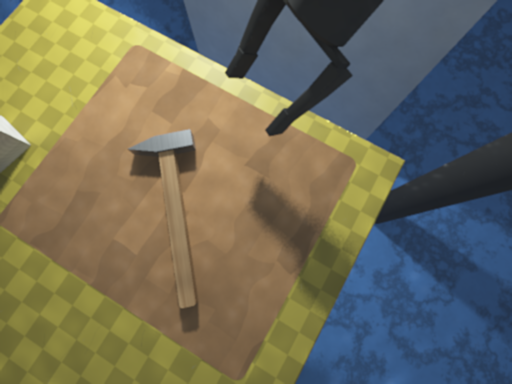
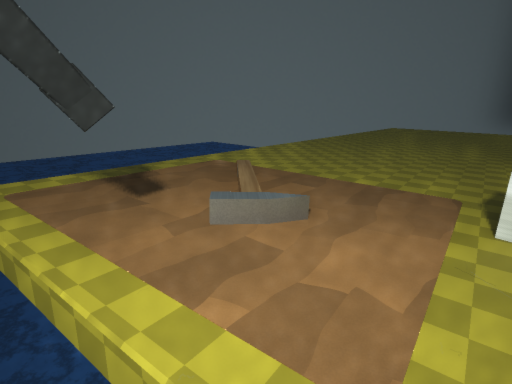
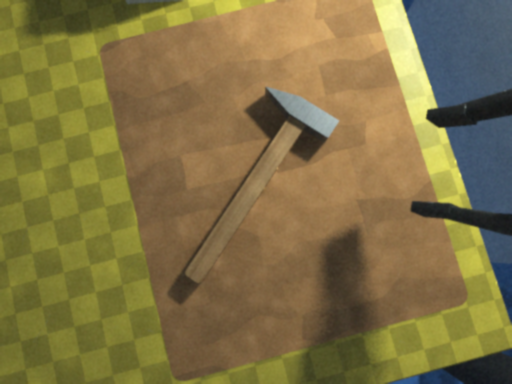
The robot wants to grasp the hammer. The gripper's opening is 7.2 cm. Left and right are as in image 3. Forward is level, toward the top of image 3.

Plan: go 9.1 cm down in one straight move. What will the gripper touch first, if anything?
The table
